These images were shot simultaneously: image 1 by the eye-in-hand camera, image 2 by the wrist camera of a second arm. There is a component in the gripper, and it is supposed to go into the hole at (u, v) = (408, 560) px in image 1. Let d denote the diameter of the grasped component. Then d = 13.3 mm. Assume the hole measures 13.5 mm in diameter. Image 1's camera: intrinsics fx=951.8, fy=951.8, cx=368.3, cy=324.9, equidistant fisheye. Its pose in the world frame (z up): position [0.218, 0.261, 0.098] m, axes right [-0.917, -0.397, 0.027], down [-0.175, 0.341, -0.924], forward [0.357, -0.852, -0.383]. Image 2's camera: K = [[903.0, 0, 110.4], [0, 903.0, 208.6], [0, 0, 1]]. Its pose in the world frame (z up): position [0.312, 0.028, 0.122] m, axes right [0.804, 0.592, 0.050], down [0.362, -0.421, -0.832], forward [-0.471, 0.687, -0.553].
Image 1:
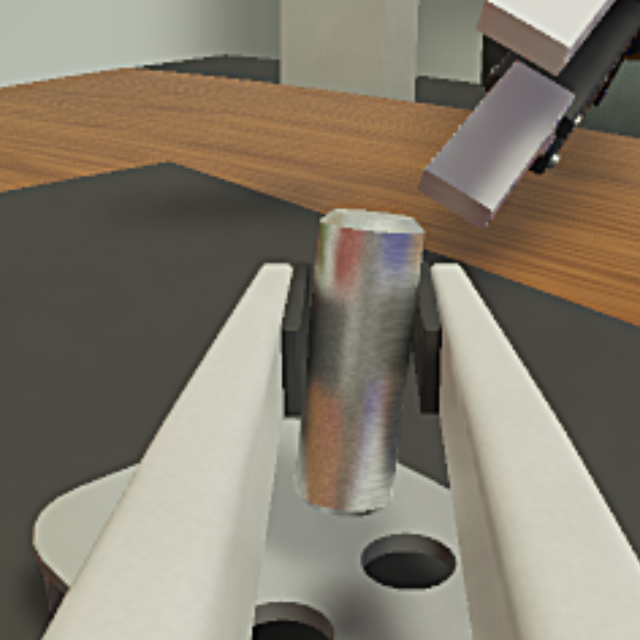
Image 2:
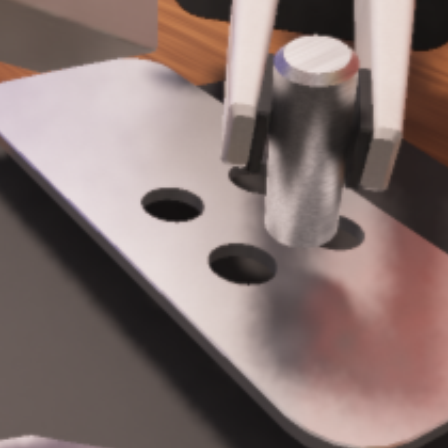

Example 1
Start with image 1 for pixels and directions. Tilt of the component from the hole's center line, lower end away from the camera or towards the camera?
towards
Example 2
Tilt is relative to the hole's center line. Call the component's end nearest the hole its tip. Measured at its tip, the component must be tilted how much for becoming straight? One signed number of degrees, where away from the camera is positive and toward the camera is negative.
+11°
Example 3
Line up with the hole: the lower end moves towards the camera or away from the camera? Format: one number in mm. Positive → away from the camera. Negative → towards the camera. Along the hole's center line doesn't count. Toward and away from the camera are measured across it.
0.7
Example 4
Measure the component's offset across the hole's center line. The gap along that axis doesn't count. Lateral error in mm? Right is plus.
-9.5 mm
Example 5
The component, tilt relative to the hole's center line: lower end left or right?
left
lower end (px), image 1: (341, 501)
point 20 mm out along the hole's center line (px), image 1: (415, 437)
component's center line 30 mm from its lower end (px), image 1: (366, 281)
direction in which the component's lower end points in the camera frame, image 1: [-0.11, 0.98, 0.19]
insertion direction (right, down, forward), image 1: [-0.03, 0.92, 0.38]
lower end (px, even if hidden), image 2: (300, 227)
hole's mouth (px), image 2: (242, 263)
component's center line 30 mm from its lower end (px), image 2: (313, 97)
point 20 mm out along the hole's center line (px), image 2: (256, 175)
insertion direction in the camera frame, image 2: [-0.05, 0.83, 0.55]
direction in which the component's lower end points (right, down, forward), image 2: [0.08, 0.72, 0.69]
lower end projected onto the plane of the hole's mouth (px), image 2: (291, 270)
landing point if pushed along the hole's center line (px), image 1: (341, 561)
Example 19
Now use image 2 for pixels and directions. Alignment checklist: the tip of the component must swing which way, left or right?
left
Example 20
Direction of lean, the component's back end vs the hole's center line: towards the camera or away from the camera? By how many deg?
towards, 11 degrees
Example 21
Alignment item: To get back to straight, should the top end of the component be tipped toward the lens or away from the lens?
The top end should be tipped 11° away from the lens.
